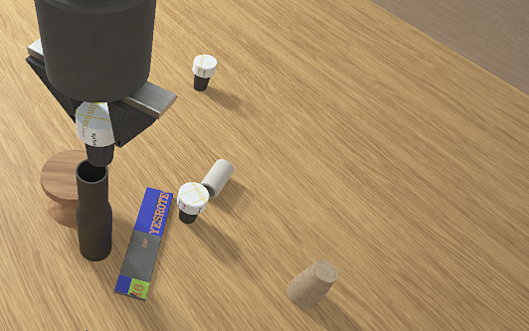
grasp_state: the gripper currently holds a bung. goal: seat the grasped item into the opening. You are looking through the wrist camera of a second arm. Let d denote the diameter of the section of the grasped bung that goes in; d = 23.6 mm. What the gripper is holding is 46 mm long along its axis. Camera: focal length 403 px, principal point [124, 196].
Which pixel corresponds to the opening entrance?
[91, 170]

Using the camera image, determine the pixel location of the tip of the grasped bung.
[100, 157]

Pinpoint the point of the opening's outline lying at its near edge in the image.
[92, 182]

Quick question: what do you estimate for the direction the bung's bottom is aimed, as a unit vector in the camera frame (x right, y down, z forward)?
[-0.03, 0.58, 0.82]

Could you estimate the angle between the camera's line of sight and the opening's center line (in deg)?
39°

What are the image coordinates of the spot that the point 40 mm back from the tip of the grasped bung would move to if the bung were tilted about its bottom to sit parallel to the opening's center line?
[99, 119]

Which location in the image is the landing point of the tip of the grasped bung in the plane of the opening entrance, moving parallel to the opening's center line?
[100, 175]

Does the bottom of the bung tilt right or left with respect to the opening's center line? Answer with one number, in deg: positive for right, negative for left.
0

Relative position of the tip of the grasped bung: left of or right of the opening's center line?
Right

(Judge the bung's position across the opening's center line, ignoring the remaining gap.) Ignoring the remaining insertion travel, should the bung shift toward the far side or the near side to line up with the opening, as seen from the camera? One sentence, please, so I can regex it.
It should shift toward the far side.

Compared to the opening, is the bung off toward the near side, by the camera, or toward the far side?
Toward the near side, 5.6 mm.

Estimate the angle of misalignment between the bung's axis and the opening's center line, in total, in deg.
0°
